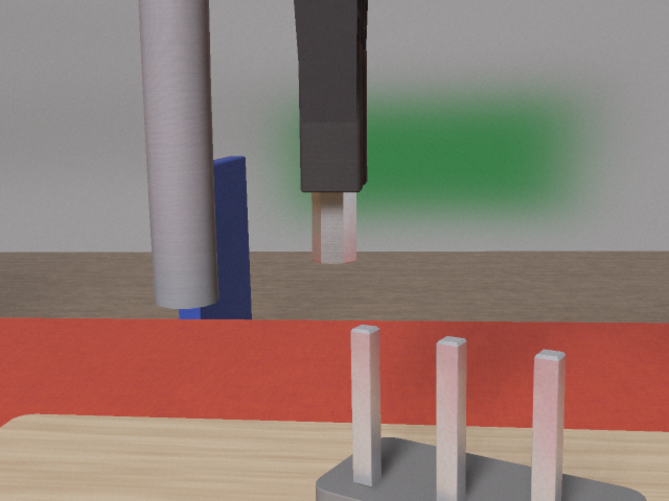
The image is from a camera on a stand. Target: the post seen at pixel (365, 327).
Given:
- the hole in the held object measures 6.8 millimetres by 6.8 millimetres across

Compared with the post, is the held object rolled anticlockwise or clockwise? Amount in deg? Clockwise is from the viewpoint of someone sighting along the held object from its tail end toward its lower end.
26° anticlockwise
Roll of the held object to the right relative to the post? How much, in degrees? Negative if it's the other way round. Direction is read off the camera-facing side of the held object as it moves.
26
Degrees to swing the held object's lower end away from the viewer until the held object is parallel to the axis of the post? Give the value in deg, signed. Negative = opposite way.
1
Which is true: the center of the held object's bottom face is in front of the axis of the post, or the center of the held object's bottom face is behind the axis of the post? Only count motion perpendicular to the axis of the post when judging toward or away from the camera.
behind
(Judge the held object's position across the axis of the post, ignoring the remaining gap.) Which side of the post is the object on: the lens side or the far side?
the far side
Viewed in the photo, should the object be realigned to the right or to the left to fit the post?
Right
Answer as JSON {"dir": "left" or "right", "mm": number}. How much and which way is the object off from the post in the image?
{"dir": "left", "mm": 8.5}
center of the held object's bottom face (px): (334, 261)
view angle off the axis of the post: 75°
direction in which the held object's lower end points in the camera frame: [0.00, 0.99, 0.15]
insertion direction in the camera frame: [0.02, 0.98, 0.18]
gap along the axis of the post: 18.6 mm
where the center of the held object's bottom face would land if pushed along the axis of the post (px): (335, 323)
